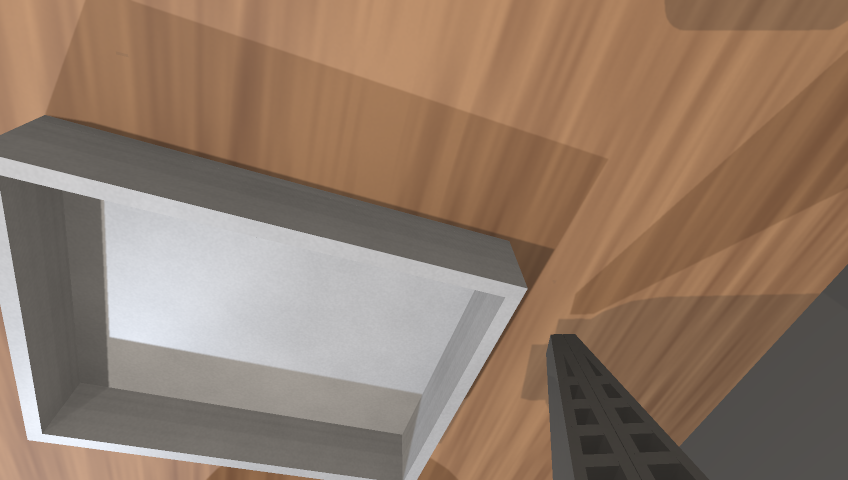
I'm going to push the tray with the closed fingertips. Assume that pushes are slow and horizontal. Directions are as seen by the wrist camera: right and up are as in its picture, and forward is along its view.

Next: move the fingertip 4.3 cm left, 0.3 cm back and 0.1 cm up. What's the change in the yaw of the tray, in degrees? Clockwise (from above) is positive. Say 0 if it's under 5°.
0

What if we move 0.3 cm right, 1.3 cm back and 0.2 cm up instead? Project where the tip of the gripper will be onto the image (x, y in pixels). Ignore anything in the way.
(587, 346)

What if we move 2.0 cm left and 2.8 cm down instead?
(492, 437)
